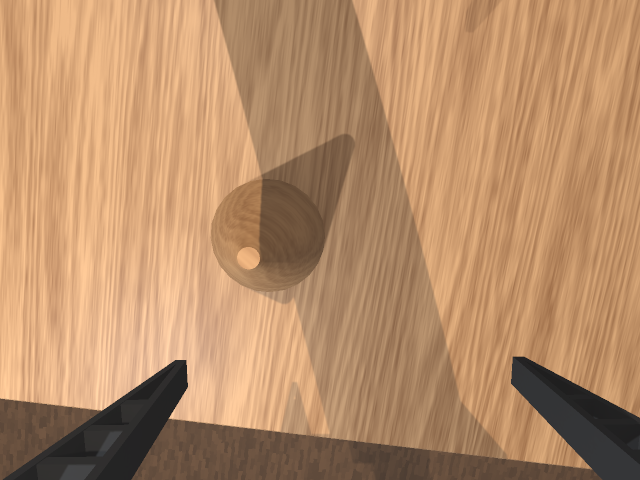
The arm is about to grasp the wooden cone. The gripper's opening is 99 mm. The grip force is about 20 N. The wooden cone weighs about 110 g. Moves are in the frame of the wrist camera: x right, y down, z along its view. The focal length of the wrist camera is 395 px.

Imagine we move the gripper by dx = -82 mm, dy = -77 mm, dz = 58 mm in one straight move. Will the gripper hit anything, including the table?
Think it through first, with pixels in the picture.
Path of the gripper's tip: [350, 371] to [158, 158]
Height above the table: 175 mm to 106 mm
Nothing is in the way.
Answer: No.

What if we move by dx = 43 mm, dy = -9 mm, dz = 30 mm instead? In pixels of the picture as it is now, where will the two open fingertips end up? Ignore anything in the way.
[325, 321] and [584, 319]
